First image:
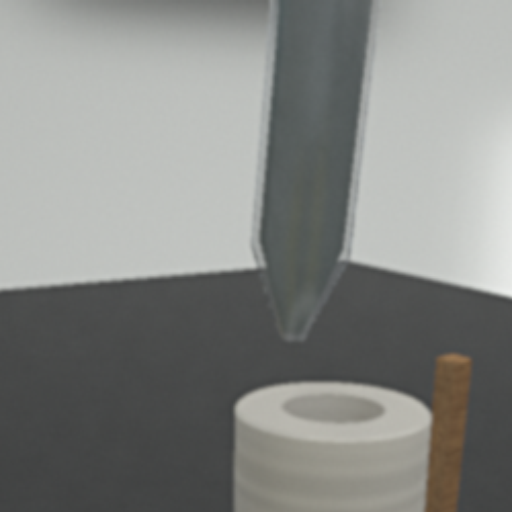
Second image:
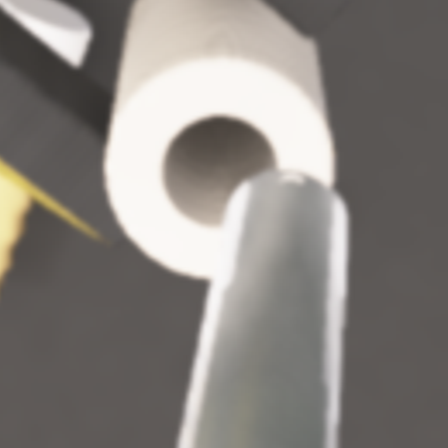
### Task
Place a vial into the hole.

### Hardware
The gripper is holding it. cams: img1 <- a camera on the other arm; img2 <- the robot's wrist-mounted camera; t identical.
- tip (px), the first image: (291, 338)
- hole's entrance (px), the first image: (333, 407)
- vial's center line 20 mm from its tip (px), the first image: (308, 172)
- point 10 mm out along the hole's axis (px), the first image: (337, 327)
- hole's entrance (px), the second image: (220, 172)
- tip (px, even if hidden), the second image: (290, 187)
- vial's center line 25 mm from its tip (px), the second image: (278, 285)
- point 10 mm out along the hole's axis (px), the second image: (220, 204)
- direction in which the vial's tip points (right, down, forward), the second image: [0.08, -0.52, 0.85]
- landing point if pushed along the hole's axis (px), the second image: (288, 165)
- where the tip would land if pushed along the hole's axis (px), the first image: (290, 395)
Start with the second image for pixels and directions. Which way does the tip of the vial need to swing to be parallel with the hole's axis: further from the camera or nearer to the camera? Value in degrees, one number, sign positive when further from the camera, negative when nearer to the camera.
+2
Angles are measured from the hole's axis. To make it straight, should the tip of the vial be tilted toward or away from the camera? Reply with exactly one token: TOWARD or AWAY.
AWAY
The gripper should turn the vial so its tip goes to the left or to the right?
So the tip goes to the left.
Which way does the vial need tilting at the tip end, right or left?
Left
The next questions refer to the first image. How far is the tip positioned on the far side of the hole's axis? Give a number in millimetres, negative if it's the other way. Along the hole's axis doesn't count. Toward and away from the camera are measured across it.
+4.9
